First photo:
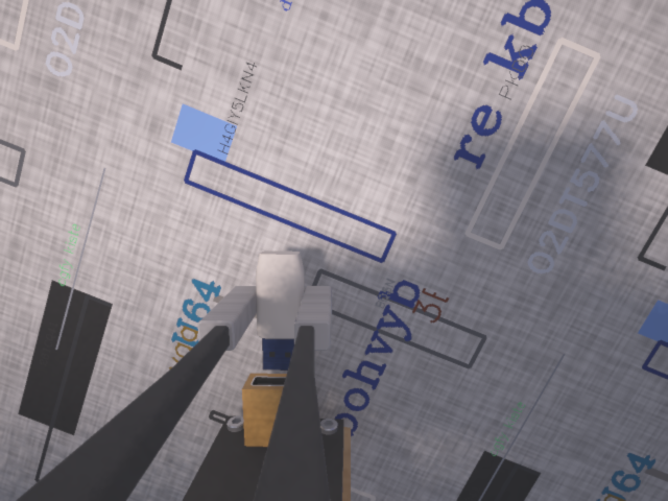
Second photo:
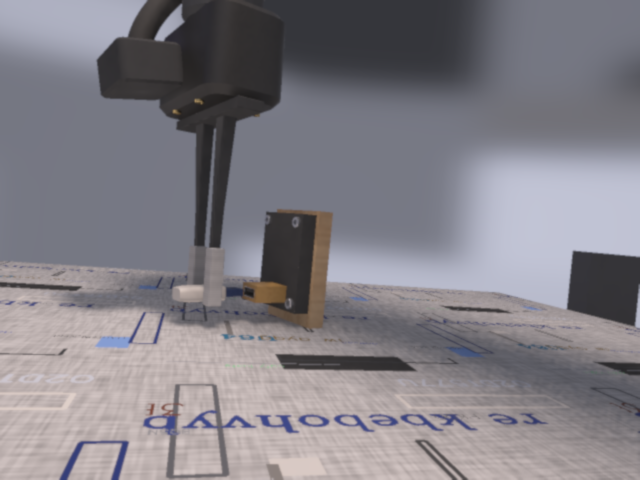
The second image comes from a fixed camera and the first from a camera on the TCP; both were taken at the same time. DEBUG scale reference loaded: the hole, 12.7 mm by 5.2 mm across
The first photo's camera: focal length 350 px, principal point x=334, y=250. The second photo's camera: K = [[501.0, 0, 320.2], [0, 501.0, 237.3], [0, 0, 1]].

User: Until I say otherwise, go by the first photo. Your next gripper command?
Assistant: Twist the held piece 2° clockwise, as seen from its rear end. Shift the held piece 3.4 mm left and 0.8 mm away from the camera. Then push it straight in.
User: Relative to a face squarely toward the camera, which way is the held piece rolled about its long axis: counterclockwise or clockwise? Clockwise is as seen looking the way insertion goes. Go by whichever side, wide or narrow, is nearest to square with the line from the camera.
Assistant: Clockwise
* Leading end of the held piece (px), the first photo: x=281, y=367
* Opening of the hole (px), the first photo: x=271, y=381
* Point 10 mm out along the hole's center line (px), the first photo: x=270, y=354
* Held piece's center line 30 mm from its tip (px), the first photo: x=280, y=281
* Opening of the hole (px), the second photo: x=249, y=292
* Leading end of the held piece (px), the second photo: x=238, y=291
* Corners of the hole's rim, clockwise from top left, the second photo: x=244, y=286, x=254, y=289, x=253, y=298, x=244, y=294
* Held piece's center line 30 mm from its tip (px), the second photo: x=192, y=293
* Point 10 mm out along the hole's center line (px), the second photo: x=234, y=292
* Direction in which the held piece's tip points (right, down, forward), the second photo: [0.81, 0.02, 0.59]
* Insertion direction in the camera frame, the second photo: [0.80, 0.06, 0.60]
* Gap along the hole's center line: 5.3 mm
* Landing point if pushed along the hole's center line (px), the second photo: x=246, y=291
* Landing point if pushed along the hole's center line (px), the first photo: x=281, y=381
